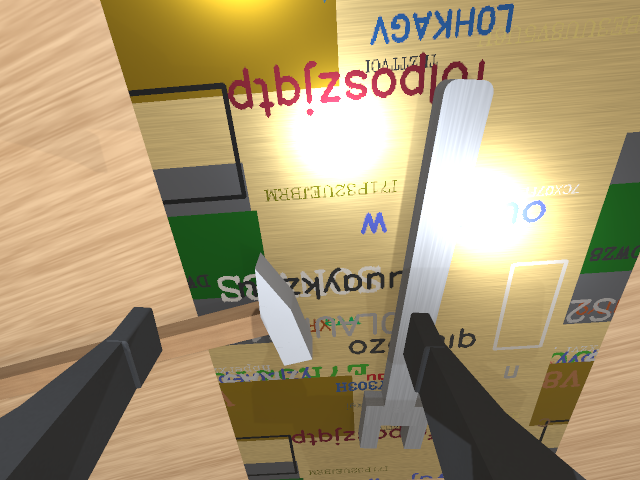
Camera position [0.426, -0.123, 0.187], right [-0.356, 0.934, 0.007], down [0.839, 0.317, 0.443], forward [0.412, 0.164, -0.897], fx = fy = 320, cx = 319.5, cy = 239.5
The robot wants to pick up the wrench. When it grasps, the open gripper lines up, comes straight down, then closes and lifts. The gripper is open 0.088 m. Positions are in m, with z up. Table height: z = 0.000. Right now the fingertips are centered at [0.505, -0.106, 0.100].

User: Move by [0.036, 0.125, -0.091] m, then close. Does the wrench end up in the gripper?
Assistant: Yes.

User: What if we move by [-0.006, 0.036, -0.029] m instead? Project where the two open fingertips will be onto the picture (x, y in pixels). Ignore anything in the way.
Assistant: [270, 296] and [467, 300]

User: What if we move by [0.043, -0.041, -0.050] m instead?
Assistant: [109, 301] and [277, 305]
